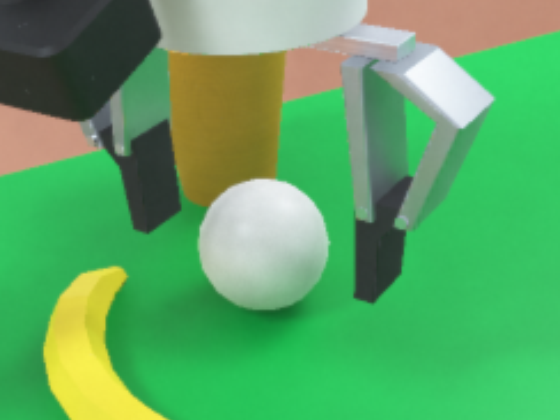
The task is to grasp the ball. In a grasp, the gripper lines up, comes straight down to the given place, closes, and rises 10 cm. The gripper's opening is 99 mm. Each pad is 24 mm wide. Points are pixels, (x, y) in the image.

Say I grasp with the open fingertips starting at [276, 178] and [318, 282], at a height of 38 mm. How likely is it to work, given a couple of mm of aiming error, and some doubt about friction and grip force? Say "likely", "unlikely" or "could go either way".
likely
